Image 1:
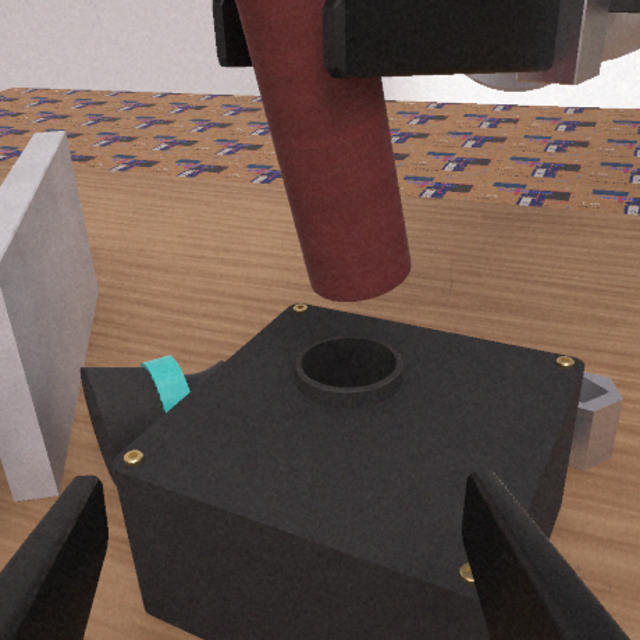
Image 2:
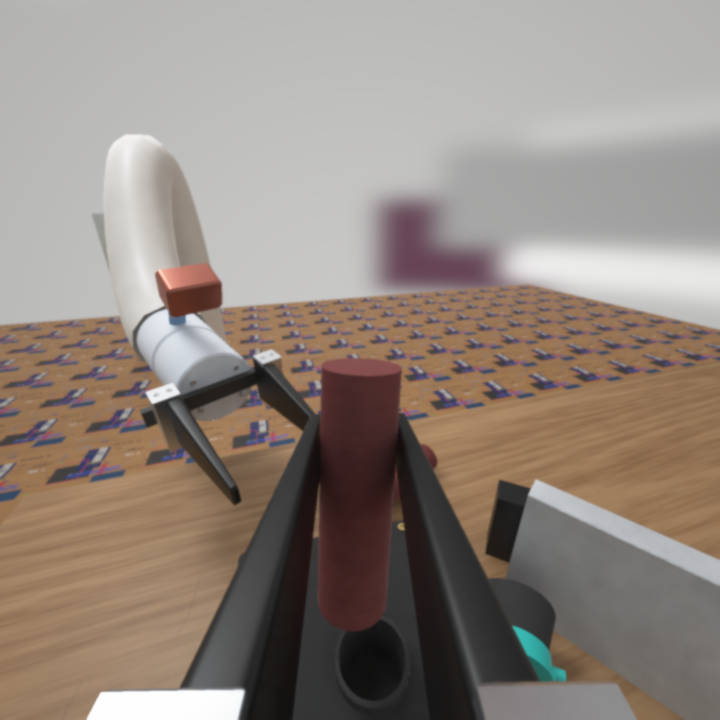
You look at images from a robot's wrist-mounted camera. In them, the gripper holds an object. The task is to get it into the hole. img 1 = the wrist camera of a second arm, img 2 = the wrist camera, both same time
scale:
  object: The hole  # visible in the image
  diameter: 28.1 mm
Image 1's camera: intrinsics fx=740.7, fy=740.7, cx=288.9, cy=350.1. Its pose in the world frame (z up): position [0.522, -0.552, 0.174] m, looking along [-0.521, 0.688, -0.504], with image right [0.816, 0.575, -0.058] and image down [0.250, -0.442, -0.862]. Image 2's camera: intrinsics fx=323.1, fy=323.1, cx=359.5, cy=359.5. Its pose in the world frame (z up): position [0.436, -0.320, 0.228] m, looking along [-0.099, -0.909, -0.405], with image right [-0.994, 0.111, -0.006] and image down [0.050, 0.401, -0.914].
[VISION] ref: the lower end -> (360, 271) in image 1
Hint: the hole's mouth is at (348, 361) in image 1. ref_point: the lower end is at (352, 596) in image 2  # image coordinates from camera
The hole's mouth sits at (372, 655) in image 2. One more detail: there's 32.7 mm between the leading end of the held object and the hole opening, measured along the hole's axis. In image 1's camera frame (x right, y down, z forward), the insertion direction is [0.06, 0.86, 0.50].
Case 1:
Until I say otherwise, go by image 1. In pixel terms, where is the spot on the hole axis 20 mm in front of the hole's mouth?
(347, 300)
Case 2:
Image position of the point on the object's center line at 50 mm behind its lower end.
(320, 85)
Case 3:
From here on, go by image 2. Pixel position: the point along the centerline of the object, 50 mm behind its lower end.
(357, 480)
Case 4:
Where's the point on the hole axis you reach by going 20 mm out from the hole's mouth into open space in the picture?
(372, 627)
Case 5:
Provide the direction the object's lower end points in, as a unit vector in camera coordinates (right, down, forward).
[-0.04, 0.98, 0.20]
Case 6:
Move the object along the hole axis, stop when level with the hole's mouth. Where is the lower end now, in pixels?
(353, 642)
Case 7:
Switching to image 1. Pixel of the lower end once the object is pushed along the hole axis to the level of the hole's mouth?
(361, 376)
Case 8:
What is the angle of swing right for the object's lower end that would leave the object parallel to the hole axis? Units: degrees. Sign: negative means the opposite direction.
-10
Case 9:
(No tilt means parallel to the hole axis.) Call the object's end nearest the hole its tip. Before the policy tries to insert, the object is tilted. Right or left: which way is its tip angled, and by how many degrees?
Right, 10 degrees
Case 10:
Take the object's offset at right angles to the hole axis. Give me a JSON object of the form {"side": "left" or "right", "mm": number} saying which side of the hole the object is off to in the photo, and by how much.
{"side": "right", "mm": 3.6}
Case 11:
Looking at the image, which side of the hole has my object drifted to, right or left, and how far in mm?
Right, 3.6 mm
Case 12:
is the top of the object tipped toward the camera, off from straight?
yes
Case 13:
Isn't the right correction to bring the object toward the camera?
No
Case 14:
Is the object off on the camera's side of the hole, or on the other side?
the camera's side
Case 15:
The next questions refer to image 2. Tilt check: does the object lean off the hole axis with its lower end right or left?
left
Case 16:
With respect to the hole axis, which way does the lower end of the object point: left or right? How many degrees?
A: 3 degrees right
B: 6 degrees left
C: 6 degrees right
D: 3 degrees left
D
